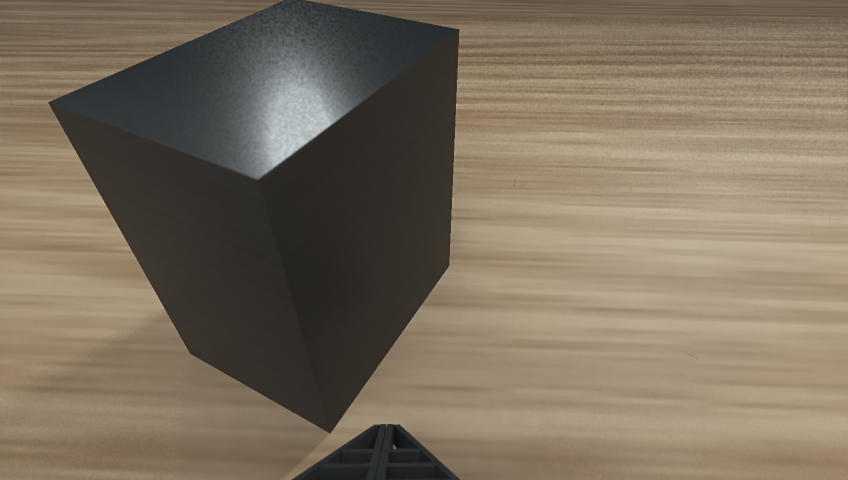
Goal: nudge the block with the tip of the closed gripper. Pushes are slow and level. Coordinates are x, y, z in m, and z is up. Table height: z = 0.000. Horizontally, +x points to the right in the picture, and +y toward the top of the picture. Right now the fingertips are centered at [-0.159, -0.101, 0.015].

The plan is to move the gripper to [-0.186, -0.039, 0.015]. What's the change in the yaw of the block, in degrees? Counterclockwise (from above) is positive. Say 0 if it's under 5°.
-11

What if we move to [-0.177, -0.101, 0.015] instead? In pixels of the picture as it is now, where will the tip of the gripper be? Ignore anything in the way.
[315, 434]

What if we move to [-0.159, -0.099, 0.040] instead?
[381, 375]

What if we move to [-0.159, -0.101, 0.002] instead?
[389, 455]
